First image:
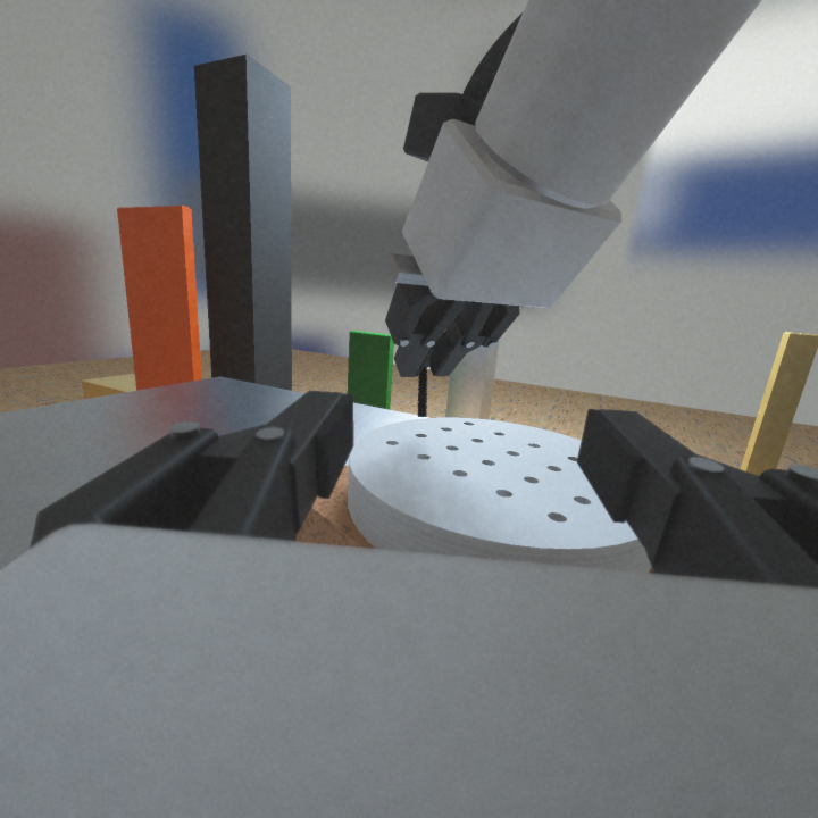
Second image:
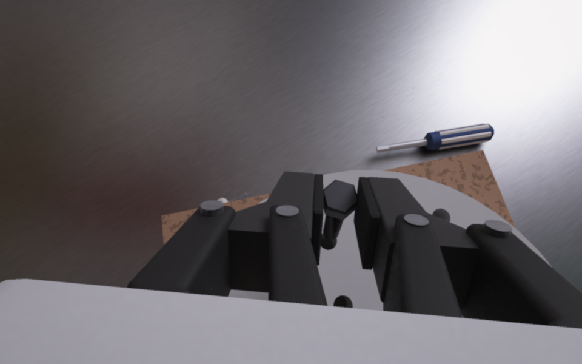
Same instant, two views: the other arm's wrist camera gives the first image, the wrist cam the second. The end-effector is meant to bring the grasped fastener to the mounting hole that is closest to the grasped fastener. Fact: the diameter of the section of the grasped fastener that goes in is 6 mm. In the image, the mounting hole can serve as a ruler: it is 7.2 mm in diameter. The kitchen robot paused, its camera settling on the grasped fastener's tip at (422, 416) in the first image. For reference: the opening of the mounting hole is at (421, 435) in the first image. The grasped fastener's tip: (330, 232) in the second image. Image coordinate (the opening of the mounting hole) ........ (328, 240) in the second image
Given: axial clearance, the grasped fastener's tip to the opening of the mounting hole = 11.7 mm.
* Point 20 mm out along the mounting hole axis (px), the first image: (423, 403)
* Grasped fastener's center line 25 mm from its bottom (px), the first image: (423, 374)
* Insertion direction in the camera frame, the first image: [-0.07, 0.96, 0.26]
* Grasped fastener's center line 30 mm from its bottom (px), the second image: (338, 202)
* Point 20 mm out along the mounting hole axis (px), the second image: (331, 232)
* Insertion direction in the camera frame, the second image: [0.05, 0.31, 0.95]
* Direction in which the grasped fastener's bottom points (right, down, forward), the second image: [0.03, 0.43, 0.90]
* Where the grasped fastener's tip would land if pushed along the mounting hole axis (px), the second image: (328, 237)
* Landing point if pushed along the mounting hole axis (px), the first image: (420, 434)
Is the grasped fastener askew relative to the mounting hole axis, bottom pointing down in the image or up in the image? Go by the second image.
Down
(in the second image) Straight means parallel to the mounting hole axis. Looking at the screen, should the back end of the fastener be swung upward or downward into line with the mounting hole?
downward
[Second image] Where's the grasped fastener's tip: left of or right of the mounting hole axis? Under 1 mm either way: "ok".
ok
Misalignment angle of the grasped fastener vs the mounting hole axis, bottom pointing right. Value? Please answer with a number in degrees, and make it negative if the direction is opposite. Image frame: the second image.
-1
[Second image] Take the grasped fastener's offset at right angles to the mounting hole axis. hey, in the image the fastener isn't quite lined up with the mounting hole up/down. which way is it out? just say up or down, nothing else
up
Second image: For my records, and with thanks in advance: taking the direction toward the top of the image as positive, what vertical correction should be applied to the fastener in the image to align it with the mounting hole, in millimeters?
-1.2 mm
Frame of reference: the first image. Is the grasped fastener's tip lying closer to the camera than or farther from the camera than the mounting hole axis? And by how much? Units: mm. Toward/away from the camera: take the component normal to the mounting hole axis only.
Farther, 1.2 mm
